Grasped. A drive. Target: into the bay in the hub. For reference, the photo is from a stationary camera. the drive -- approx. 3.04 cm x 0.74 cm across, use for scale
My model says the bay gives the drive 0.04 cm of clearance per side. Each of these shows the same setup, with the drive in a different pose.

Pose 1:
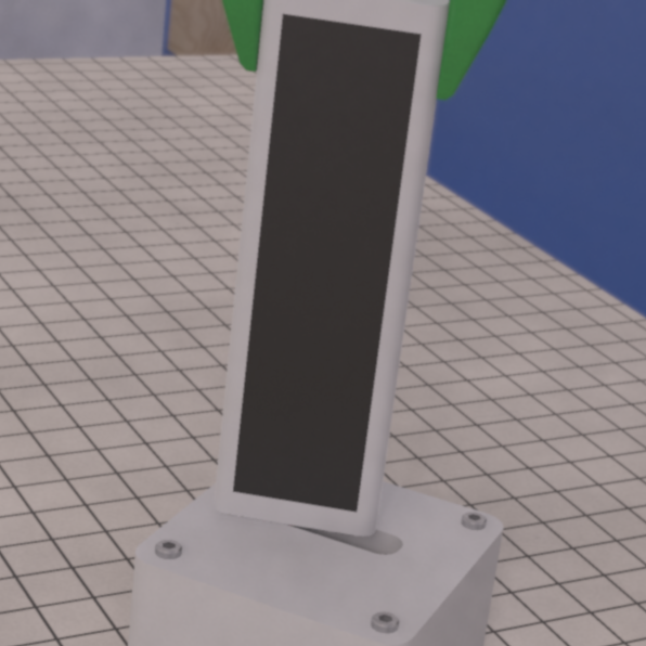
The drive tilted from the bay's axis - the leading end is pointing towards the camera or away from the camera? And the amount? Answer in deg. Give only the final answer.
0°
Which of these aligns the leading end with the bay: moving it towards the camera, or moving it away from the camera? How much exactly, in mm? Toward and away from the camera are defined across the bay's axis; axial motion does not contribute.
towards, 1 mm
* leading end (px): (295, 516)
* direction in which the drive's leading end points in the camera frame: [-0.12, 0.91, 0.39]

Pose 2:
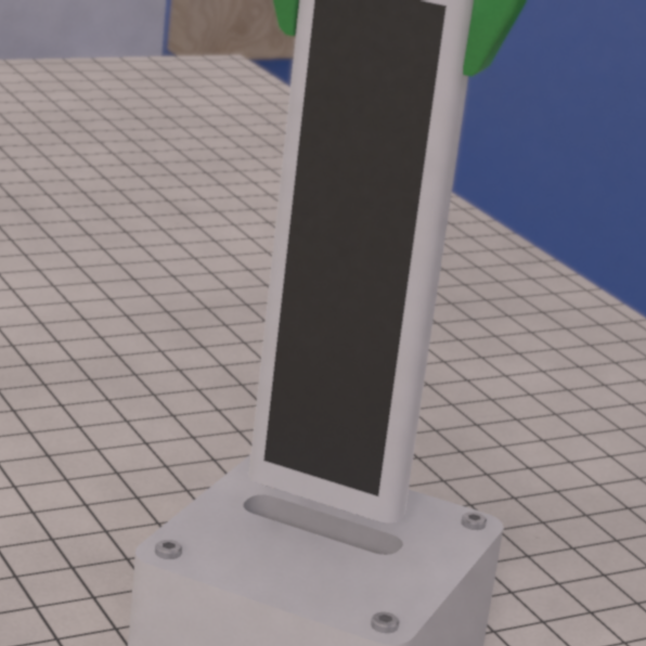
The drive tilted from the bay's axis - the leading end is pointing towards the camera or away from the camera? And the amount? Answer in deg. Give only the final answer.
0°
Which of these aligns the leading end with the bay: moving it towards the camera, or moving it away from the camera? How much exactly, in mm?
0 mm
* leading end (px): (325, 495)
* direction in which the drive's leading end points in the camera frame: [-0.12, 0.92, 0.38]

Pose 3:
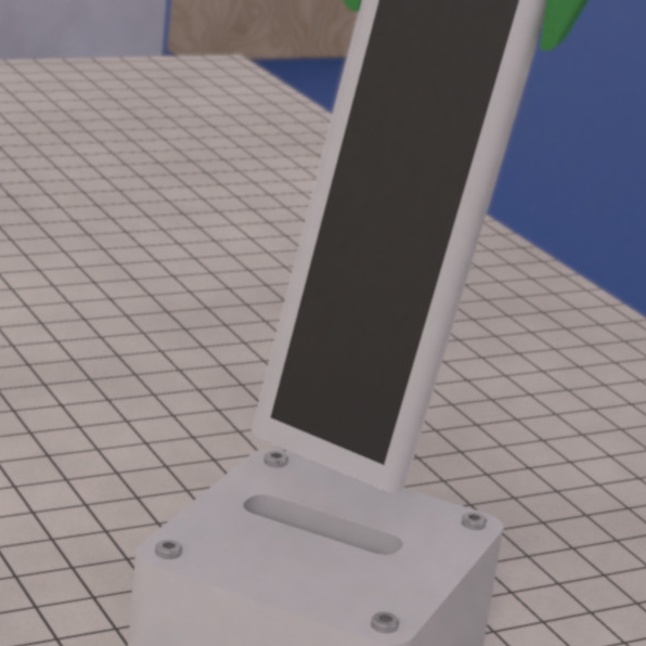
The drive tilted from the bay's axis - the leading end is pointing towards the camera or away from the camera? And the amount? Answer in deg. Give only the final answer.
away, 1°
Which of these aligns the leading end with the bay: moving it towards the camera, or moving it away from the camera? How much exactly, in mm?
towards, 3 mm
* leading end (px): (327, 458)
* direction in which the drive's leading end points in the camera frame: [-0.24, 0.89, 0.39]

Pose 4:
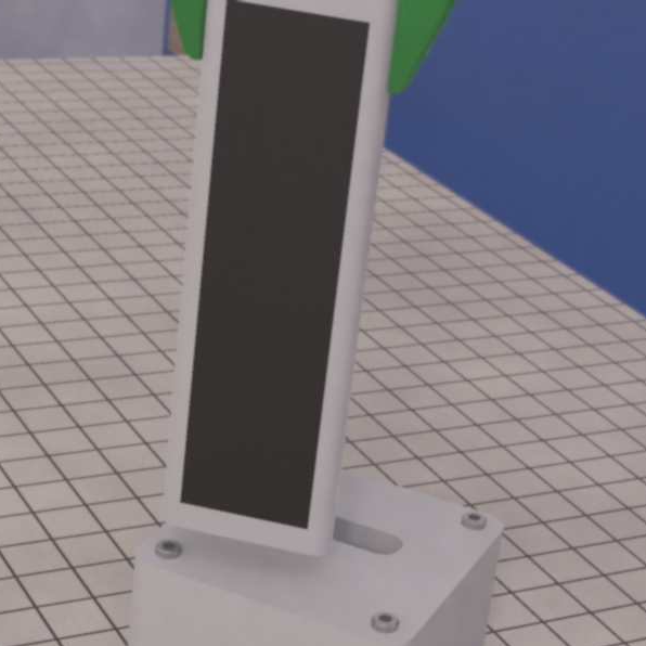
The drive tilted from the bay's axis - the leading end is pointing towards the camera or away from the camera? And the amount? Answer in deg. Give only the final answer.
0°
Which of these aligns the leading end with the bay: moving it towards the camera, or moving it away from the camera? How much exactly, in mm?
away, 15 mm
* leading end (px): (246, 531)
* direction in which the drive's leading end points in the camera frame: [-0.12, 0.92, 0.38]

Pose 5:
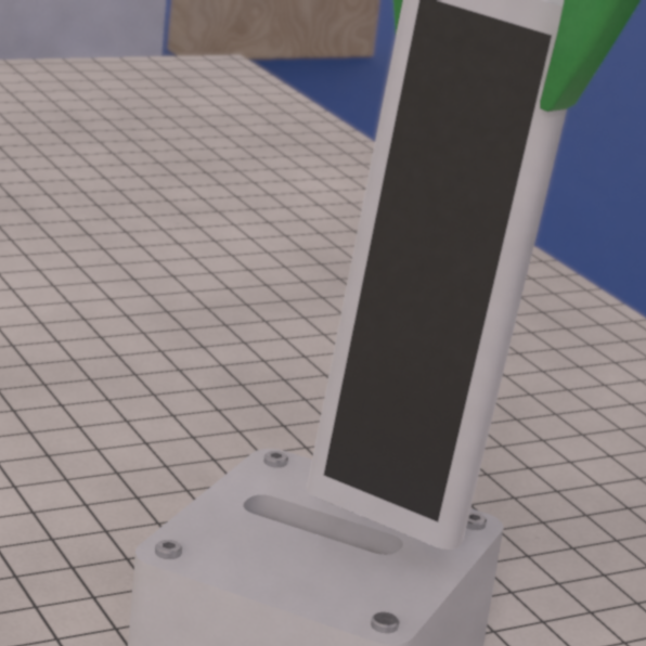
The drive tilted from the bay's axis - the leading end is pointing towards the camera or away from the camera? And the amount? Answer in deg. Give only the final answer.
away, 1°
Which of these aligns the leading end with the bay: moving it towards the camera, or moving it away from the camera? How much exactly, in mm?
away, 5 mm
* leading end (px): (383, 514)
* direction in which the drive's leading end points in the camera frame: [-0.18, 0.90, 0.41]

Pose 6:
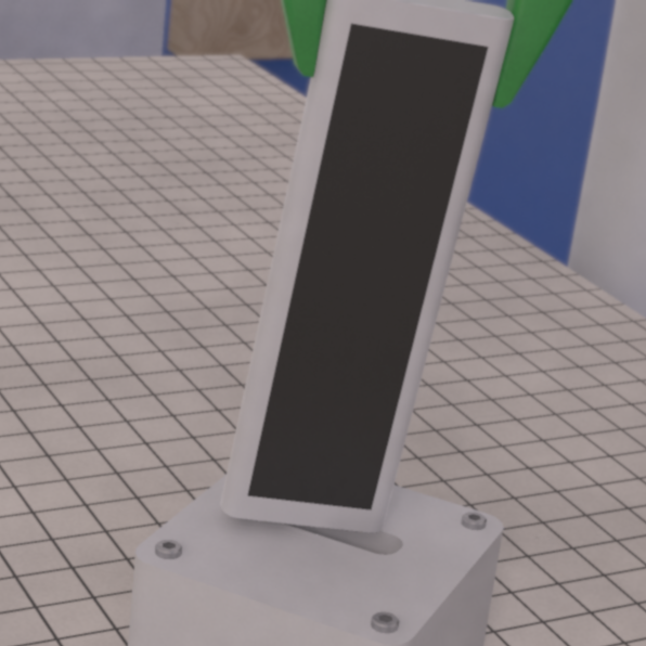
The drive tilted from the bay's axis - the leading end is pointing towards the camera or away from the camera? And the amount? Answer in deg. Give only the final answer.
away, 2°
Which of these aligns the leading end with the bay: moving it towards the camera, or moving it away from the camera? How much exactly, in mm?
away, 1 mm
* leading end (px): (302, 515)
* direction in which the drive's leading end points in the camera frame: [-0.21, 0.89, 0.42]

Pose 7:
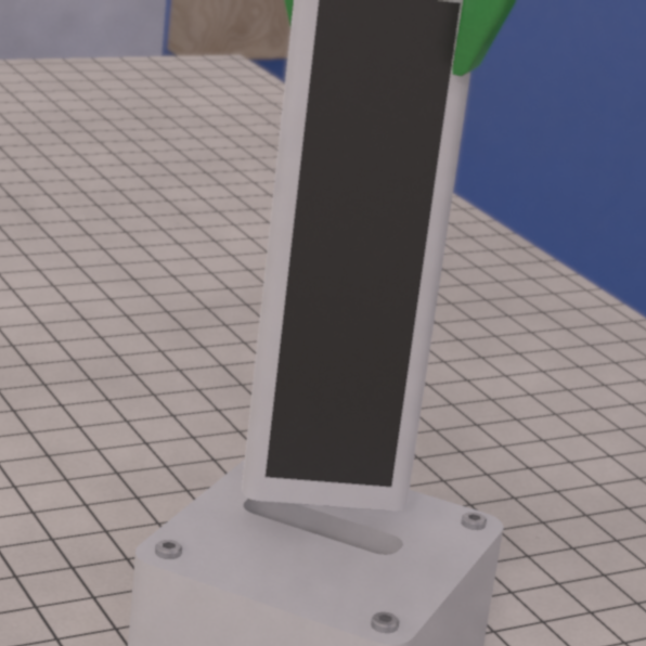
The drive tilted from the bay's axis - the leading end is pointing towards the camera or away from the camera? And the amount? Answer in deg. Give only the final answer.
0°
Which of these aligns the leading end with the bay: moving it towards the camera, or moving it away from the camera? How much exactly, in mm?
0 mm
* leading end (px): (324, 496)
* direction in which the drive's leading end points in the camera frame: [-0.12, 0.92, 0.38]

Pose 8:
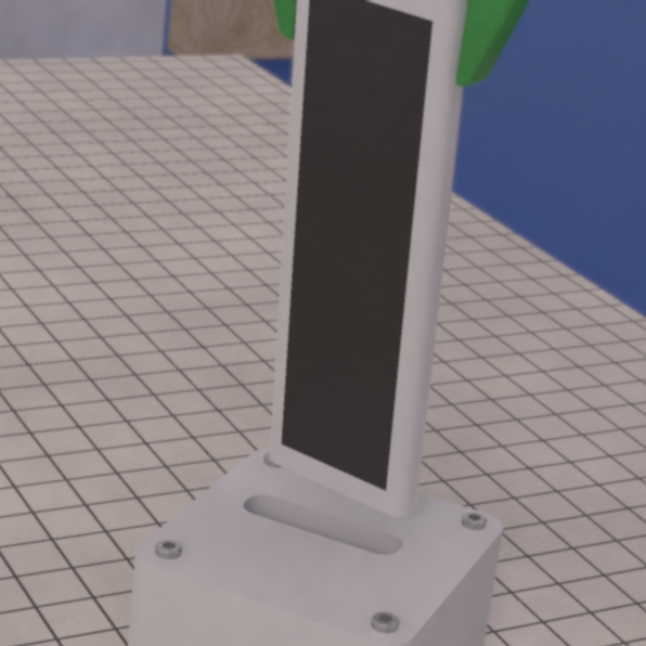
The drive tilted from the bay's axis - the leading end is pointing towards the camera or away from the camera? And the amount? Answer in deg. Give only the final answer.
away, 8°
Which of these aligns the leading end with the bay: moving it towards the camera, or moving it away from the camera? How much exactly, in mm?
towards, 2 mm
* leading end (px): (342, 480)
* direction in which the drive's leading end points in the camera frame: [-0.07, 0.86, 0.51]
